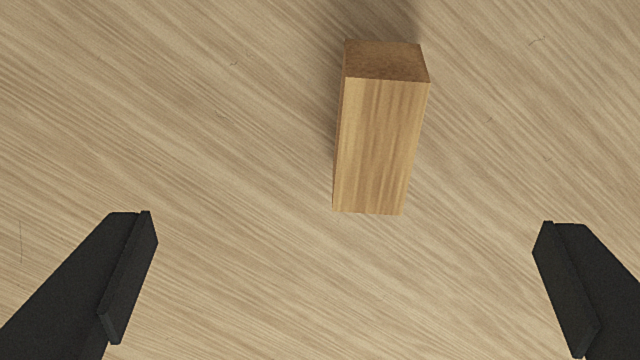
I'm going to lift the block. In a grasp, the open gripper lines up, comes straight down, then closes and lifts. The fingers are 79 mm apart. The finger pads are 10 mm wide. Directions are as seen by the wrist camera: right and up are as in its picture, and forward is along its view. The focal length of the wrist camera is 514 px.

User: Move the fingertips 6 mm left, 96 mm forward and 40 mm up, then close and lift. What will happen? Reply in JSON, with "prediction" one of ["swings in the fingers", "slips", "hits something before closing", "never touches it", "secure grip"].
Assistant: {"prediction": "secure grip"}

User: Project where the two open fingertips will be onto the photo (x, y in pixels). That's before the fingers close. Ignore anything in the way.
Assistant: (217, 103) and (417, 108)

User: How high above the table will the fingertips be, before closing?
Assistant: 6 mm

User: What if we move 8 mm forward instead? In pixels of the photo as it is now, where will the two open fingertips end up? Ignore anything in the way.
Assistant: (166, 223) and (521, 232)

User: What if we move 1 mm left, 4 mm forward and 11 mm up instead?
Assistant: (158, 174) and (525, 183)

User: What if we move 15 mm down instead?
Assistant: (155, 298) and (536, 309)
